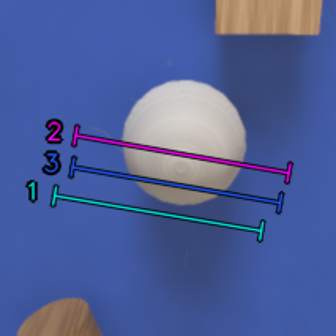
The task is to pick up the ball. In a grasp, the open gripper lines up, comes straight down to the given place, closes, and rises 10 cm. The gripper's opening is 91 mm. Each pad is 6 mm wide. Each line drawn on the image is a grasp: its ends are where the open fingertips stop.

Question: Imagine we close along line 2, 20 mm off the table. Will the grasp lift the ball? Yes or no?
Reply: Yes
